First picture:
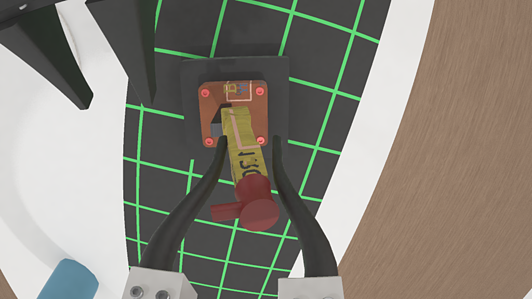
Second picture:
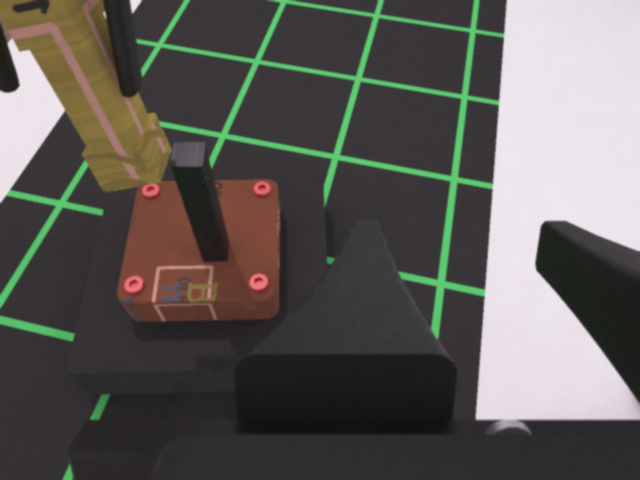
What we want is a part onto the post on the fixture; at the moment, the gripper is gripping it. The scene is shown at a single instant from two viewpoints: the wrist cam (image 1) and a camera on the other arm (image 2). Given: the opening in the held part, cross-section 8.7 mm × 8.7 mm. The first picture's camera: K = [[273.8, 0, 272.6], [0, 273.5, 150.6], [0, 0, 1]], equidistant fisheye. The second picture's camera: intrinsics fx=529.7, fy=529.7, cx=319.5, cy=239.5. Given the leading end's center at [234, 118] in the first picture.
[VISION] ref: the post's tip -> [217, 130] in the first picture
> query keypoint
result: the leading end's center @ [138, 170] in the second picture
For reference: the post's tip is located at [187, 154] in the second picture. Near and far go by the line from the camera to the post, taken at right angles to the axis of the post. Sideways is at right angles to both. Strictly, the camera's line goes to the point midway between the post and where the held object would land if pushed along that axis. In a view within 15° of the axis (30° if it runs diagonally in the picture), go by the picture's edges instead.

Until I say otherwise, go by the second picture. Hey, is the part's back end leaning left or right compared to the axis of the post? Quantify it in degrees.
Left, 5 degrees

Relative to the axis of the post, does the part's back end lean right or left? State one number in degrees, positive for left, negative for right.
5

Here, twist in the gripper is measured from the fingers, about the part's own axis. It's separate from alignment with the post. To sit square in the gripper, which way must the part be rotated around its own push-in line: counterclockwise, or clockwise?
It must be rotated counterclockwise, by 3 degrees.

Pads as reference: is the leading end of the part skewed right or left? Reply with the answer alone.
Right

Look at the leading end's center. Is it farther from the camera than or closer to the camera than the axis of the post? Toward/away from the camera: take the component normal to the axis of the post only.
Closer

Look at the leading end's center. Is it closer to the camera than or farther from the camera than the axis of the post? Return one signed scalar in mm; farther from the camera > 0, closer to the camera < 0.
-3.3

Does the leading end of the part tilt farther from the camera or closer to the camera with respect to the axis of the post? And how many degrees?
Closer, 17 degrees

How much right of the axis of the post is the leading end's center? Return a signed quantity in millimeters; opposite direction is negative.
-12.4

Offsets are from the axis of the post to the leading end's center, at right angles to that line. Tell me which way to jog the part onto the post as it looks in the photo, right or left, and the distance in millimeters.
Right, 12.4 millimeters

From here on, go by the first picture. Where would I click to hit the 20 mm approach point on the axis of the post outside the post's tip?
[212, 143]

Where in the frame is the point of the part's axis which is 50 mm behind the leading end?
[250, 182]

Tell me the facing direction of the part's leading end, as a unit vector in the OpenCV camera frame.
[-0.24, -0.60, 0.76]

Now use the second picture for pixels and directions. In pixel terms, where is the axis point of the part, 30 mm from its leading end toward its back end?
[77, 50]

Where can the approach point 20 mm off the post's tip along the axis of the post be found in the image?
[170, 93]

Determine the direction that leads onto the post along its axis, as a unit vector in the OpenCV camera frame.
[-0.02, 0.54, 0.84]

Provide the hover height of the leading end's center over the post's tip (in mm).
3.0 mm

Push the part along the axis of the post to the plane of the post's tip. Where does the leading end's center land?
[142, 178]

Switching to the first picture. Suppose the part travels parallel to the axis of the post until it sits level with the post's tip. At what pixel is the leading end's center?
[235, 116]
